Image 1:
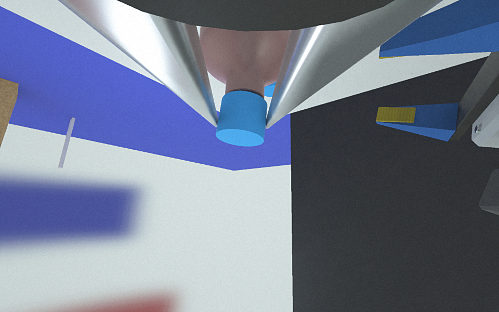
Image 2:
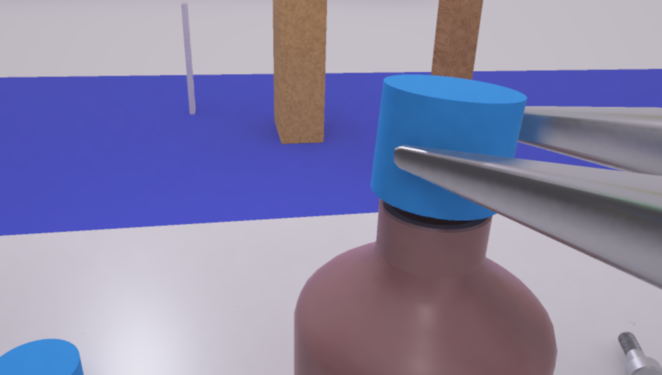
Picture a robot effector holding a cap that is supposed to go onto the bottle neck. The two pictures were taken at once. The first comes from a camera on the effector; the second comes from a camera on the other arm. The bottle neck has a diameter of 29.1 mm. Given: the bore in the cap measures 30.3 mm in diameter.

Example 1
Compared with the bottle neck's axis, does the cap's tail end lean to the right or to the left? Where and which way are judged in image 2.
Right
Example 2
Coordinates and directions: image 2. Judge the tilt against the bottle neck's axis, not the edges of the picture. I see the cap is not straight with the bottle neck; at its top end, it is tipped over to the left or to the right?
It is tipped to the right.
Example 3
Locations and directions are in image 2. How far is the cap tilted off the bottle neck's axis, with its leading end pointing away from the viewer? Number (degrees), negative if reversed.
-4
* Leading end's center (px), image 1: [244, 103]
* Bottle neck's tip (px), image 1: [244, 100]
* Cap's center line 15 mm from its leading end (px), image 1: [242, 122]
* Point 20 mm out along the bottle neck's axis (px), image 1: [243, 125]
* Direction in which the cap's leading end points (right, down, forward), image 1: [0.12, -0.96, 0.26]
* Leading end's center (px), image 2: [435, 193]
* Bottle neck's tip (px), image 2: [435, 203]
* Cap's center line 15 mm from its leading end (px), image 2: [445, 136]
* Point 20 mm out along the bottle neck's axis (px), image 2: [444, 129]
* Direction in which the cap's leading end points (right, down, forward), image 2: [-0.09, 0.93, 0.36]
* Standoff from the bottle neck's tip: 3 mm
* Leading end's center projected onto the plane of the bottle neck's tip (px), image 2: [434, 203]
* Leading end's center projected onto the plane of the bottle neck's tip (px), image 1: [244, 100]
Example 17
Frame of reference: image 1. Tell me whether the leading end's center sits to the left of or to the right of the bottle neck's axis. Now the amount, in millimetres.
0 mm
